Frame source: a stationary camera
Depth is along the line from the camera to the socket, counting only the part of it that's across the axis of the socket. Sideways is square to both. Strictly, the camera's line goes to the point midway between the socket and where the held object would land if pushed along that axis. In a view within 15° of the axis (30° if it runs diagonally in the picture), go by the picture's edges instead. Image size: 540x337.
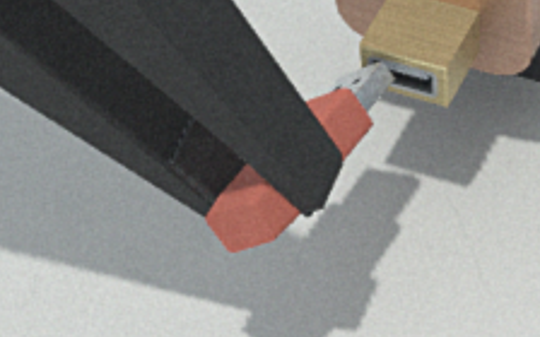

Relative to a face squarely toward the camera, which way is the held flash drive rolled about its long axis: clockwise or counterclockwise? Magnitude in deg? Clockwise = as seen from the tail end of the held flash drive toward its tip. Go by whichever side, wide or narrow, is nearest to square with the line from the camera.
Clockwise, 21°
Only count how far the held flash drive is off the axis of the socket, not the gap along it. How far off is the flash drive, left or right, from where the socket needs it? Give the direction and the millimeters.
5.6 mm left
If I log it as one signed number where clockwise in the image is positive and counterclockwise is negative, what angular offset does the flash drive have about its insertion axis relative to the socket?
-39°
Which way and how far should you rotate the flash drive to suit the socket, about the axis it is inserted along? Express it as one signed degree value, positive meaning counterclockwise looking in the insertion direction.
-39°
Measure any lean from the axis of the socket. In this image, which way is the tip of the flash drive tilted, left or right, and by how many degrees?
Right, 6 degrees
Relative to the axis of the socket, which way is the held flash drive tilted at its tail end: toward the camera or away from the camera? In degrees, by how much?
Toward, 4°
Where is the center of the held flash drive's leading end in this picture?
(367, 77)
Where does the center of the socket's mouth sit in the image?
(402, 76)
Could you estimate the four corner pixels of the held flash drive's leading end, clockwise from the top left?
(339, 75), (383, 60), (396, 79), (352, 94)
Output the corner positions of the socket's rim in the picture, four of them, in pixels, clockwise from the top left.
(371, 59), (432, 75), (433, 94), (373, 77)
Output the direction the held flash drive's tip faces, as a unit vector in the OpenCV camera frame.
[0.43, -0.61, 0.67]
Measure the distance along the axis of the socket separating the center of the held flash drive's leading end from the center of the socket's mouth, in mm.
3.1 mm
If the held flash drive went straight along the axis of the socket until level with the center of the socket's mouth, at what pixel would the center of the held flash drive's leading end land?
(374, 66)
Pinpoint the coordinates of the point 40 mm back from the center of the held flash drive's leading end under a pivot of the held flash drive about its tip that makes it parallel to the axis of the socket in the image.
(279, 222)
